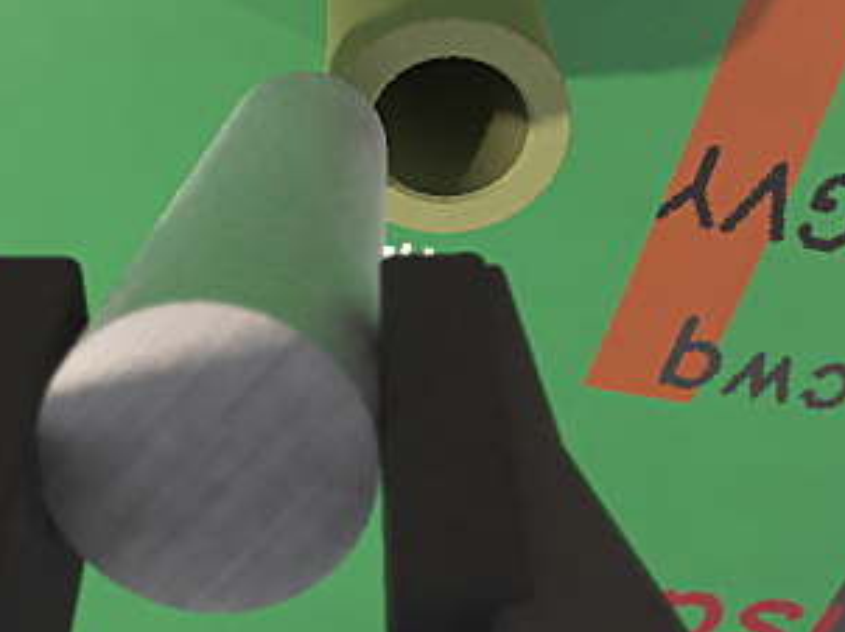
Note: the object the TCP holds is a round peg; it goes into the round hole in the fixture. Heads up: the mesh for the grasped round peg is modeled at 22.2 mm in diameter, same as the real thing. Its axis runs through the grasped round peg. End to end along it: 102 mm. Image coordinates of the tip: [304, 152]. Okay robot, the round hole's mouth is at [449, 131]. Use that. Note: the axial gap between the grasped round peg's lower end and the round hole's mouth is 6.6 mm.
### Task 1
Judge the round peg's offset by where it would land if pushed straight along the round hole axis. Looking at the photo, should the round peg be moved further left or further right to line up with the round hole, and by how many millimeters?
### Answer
Further right, 19.8 mm
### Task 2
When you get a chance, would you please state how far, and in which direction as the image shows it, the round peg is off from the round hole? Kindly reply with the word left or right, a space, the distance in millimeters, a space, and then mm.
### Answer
left 19.8 mm
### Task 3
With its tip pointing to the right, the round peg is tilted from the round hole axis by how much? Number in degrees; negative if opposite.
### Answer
1.1
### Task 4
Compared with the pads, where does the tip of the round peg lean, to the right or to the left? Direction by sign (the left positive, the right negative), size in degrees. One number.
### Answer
-1.7
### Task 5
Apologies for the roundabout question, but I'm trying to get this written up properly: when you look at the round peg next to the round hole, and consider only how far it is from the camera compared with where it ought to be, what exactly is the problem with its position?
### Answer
It's too close to the camera
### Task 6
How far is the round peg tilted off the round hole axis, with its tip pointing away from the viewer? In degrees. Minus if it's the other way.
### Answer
19.0
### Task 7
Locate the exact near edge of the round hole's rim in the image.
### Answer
[448, 59]
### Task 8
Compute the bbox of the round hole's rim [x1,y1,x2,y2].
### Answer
[369, 59, 529, 199]
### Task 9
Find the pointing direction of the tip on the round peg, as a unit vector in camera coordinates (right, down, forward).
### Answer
[0.04, -0.09, 1.00]
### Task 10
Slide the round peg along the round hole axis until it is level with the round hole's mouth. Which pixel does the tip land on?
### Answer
[305, 128]
